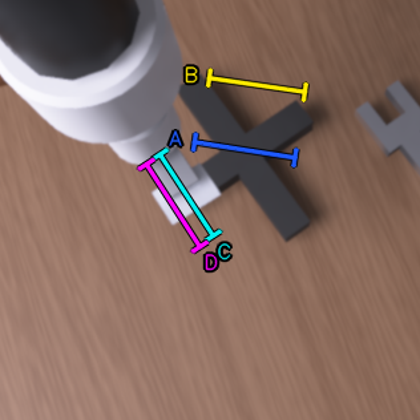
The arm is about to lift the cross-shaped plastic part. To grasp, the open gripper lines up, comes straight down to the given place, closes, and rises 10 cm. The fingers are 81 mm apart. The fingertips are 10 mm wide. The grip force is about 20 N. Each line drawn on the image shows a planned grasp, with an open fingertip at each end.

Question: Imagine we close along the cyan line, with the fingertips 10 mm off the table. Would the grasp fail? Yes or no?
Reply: No
